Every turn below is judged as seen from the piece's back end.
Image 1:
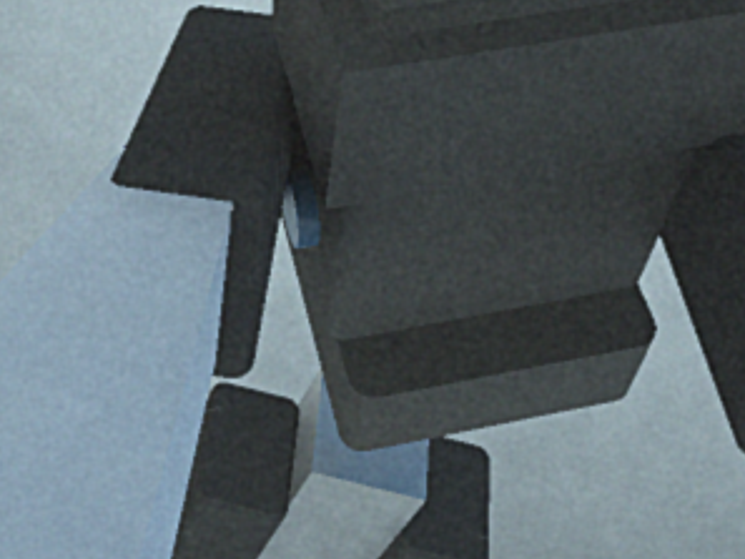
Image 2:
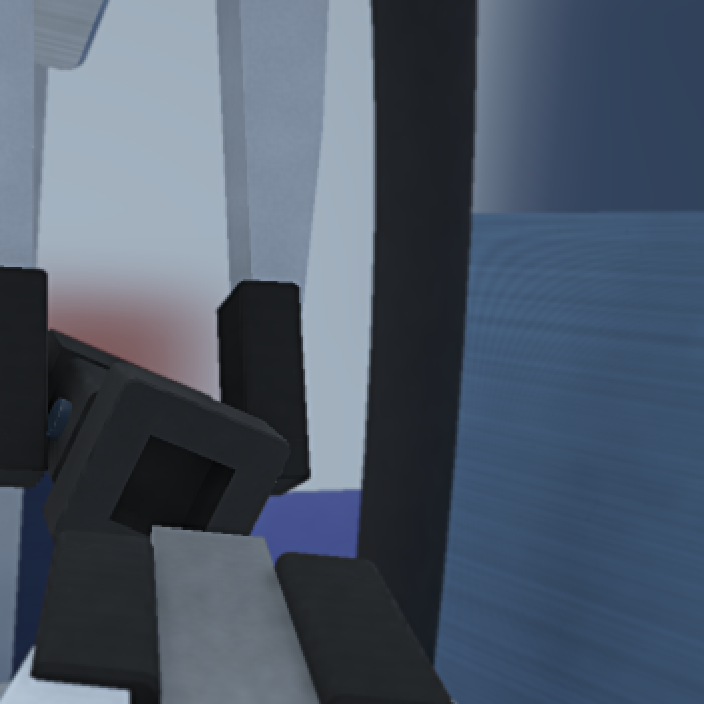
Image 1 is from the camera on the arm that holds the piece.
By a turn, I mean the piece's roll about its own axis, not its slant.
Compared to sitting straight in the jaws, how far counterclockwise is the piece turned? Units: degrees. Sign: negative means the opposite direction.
20

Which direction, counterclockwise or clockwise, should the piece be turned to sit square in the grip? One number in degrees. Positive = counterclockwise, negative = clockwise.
-20
